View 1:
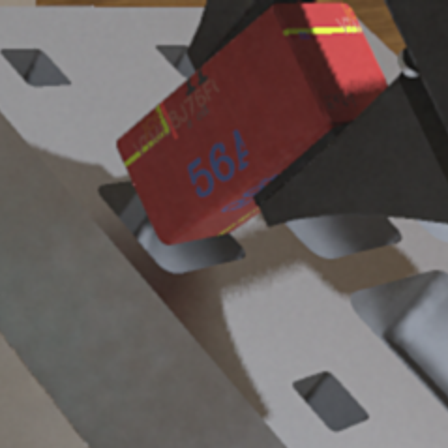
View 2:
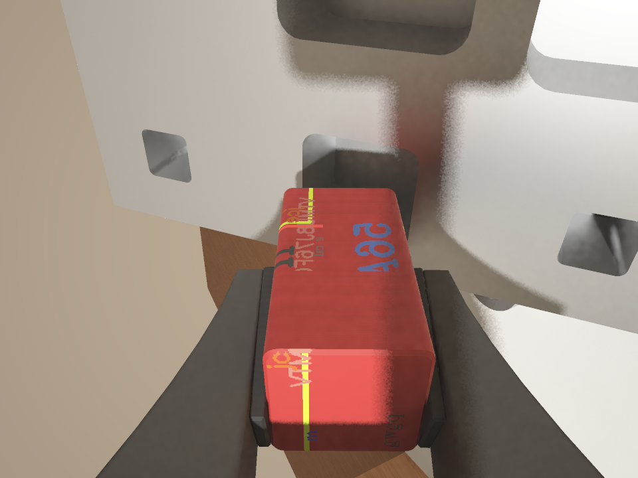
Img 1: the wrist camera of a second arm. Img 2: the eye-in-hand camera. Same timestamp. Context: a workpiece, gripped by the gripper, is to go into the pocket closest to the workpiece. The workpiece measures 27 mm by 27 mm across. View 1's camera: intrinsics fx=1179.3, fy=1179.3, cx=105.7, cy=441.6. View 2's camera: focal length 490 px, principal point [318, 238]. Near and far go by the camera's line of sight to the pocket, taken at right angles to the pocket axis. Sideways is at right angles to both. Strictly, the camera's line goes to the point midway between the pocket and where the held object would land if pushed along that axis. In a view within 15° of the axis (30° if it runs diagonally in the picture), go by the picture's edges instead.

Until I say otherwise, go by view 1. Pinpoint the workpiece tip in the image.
[175, 187]

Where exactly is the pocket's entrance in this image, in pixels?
[172, 222]

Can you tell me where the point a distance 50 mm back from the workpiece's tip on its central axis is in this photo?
[334, 65]

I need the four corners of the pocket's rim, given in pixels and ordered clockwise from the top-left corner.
[91, 186], [176, 174], [251, 257], [168, 275]

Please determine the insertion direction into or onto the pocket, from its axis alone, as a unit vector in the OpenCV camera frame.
[-0.41, 0.63, 0.66]

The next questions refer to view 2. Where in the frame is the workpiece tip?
[338, 233]

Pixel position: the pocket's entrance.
[355, 194]

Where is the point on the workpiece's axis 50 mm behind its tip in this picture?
[346, 399]

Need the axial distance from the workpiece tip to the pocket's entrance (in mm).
10.7 mm

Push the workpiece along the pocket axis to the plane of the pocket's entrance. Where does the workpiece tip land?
[351, 212]

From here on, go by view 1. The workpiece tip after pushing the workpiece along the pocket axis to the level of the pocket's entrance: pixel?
[154, 222]

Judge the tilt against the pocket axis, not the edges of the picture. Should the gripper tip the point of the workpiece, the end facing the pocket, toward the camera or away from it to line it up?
Toward the camera

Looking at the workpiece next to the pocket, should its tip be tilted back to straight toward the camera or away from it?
Its tip should be tilted back toward the camera.

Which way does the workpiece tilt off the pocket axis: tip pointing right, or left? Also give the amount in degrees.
Left, 18°

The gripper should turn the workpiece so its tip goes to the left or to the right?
So the tip goes to the right.

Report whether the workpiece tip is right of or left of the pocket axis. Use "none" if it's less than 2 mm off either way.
Left

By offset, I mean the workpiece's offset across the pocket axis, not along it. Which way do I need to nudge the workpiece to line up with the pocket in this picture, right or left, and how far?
Right, 3.7 mm

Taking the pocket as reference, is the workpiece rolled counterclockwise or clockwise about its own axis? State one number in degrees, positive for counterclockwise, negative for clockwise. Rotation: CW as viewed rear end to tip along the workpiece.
1

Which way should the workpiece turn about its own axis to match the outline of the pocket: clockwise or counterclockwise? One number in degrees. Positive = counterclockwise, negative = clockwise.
-1

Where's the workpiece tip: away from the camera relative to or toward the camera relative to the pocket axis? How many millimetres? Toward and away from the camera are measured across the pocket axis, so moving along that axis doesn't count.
Toward, 4.4 mm

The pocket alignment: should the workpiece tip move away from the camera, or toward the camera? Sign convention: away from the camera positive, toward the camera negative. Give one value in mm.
4.4
